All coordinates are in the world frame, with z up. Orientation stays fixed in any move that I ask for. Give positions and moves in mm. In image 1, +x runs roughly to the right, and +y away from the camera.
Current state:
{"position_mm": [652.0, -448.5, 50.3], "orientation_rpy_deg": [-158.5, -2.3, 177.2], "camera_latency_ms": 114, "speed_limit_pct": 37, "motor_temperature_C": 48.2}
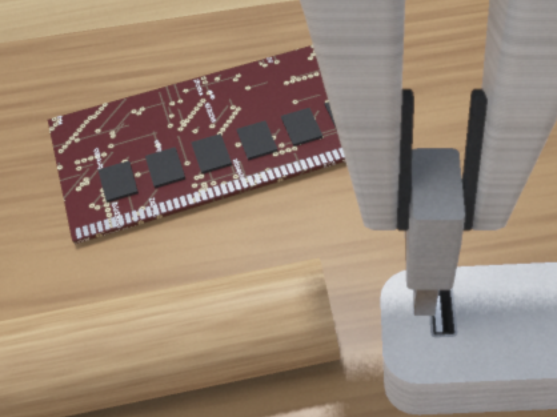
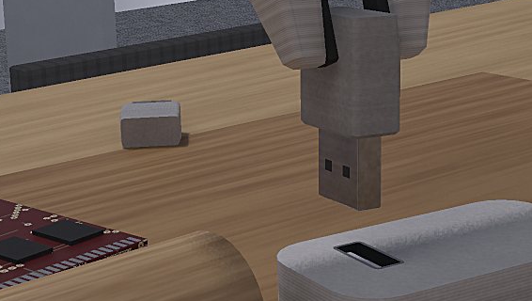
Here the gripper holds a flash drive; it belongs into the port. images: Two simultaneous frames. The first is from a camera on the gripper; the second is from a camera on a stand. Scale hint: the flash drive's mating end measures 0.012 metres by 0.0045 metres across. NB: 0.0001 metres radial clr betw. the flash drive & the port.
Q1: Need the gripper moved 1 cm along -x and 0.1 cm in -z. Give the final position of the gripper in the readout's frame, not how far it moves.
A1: [642.0, -448.5, 49.3]

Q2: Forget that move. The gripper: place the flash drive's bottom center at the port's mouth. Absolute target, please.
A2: [656.8, -446.7, 39.7]
